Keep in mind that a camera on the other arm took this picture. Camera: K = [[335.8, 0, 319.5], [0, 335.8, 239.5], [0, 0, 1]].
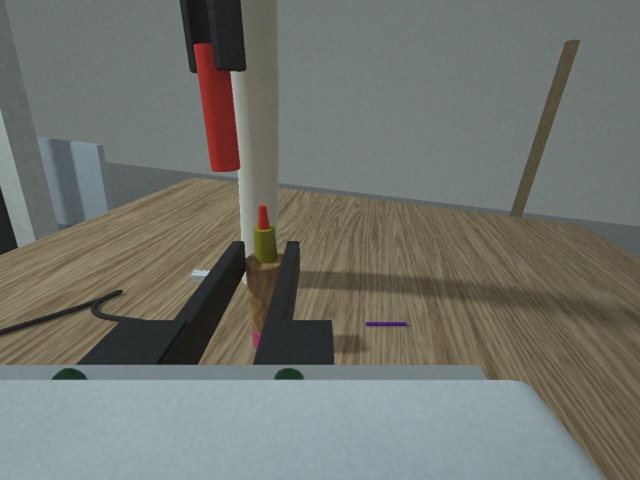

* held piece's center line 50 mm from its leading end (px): [211, 48]
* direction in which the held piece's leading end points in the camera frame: [0.01, 0.92, 0.39]
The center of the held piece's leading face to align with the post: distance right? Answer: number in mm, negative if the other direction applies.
13.5
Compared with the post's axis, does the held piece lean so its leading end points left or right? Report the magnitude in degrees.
right, 1°
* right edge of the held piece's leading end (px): [240, 168]
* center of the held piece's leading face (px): [226, 169]
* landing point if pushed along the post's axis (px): [227, 182]
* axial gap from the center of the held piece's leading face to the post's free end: 6.1 mm
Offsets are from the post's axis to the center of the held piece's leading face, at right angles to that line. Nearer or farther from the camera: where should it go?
nearer
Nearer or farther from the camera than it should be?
farther
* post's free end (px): [262, 205]
